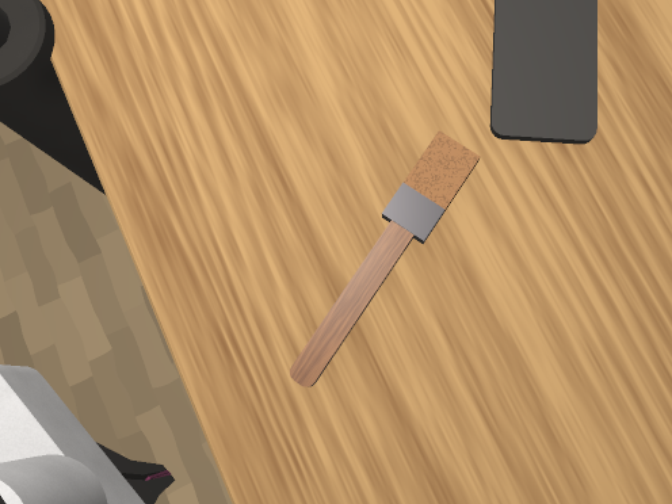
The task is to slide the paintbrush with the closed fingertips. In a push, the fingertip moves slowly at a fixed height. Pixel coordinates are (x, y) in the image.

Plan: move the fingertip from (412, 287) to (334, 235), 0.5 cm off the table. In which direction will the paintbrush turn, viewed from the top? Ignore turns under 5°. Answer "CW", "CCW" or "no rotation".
CW
